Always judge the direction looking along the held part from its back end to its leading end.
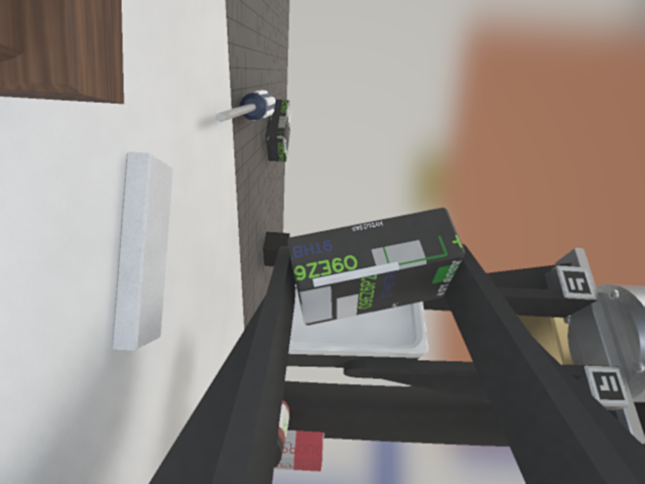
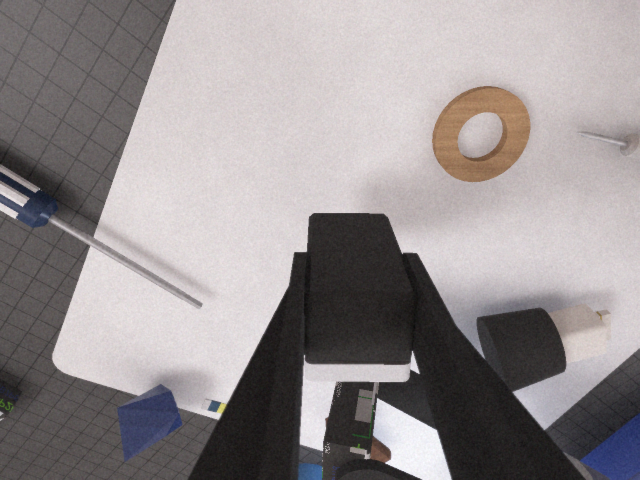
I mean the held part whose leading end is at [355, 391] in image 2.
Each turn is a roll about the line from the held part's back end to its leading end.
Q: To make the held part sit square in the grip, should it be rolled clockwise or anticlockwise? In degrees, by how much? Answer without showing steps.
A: Clockwise, 12°

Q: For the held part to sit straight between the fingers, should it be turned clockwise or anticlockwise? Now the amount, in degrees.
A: Clockwise, 12°
